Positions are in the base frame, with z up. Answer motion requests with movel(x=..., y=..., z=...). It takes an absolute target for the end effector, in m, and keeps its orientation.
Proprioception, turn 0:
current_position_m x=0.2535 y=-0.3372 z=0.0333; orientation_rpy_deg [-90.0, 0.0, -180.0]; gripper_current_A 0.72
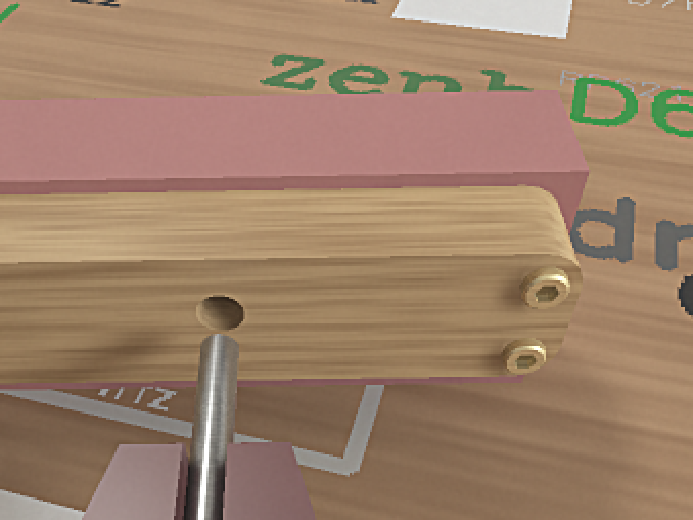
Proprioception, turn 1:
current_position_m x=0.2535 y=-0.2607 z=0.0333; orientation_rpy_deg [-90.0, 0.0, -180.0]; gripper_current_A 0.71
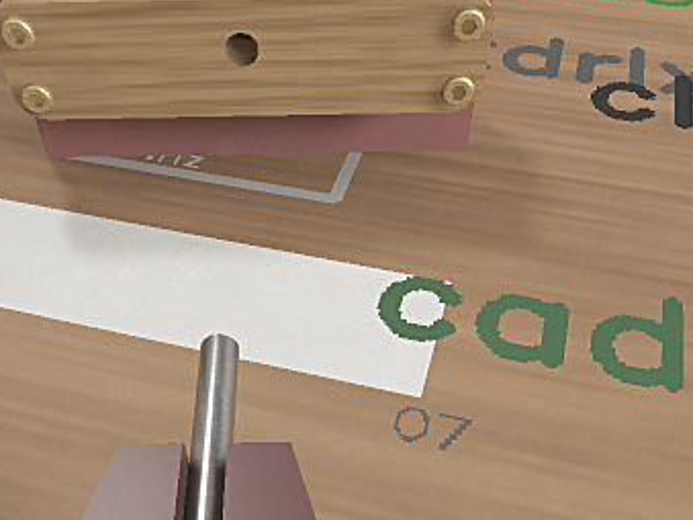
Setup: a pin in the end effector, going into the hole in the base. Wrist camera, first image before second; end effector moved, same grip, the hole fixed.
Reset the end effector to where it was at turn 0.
movel(x=0.2535, y=-0.3372, z=0.0333)
